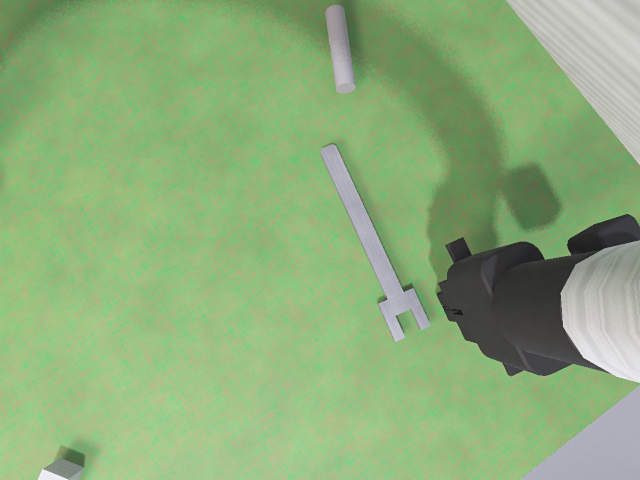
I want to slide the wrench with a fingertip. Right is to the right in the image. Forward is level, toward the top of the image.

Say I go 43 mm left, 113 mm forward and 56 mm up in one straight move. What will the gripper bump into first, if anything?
Nothing
